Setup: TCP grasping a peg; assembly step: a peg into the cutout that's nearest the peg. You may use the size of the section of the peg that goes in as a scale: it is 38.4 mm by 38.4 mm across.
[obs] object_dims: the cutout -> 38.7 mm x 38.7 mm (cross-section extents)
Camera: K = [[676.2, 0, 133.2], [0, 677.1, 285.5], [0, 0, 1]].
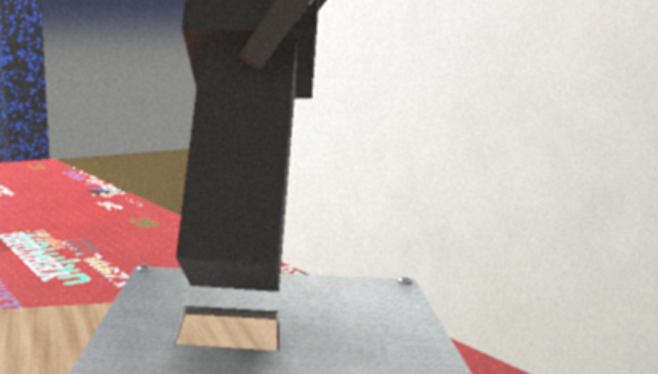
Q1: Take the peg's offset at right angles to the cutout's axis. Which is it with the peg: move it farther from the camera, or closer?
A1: Move it closer to the camera, 4.6 mm.

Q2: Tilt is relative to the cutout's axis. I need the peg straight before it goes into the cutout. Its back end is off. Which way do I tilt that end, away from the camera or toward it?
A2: Toward the camera.

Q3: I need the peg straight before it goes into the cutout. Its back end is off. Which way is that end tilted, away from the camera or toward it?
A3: Away from the camera.

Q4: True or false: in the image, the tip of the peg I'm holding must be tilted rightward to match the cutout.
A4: True
